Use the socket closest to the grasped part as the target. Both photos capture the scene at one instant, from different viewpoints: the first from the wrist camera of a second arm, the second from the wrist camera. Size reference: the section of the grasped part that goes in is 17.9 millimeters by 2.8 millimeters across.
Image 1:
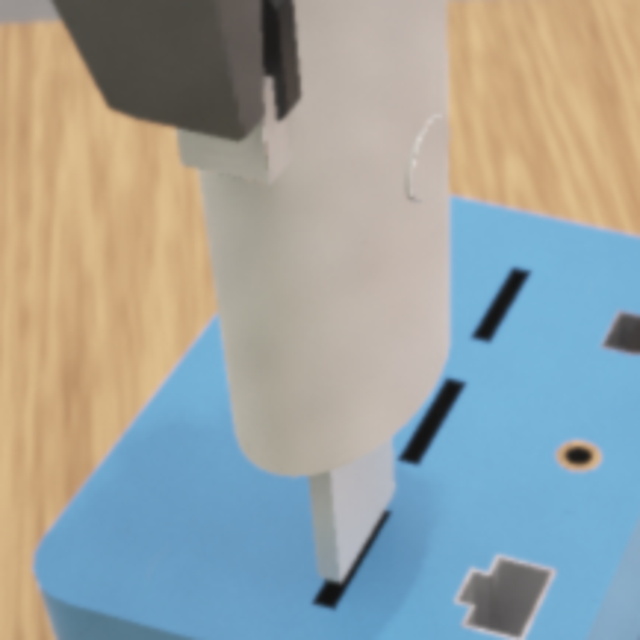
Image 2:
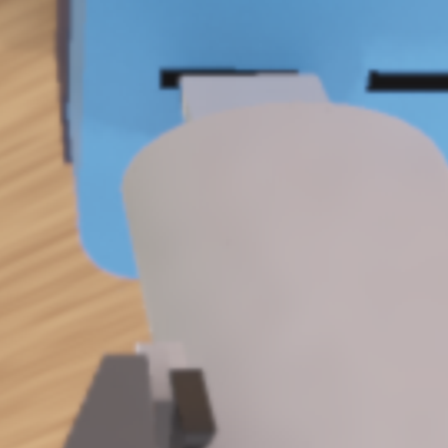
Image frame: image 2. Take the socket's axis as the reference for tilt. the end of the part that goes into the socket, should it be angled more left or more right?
right
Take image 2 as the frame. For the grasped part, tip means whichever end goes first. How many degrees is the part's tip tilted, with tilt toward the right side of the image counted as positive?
-2°
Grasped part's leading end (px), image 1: (357, 535)
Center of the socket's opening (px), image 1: (352, 556)
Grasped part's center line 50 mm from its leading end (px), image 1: (330, 158)
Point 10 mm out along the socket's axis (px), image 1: (346, 496)
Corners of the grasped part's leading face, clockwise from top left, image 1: (373, 490), (393, 494), (341, 582), (320, 577)
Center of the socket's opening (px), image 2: (228, 79)
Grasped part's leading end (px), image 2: (247, 85)
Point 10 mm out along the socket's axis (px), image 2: (239, 116)
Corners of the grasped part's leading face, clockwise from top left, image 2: (182, 76), (312, 74), (310, 93), (181, 95)
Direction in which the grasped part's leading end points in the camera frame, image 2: [-0.10, -0.65, 0.76]
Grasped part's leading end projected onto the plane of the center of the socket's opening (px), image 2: (245, 79)
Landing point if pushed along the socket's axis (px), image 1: (358, 544)
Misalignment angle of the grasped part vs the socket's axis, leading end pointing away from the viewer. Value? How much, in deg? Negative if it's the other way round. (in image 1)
-2
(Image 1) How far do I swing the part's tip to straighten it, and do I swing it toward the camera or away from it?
2°, away from the camera
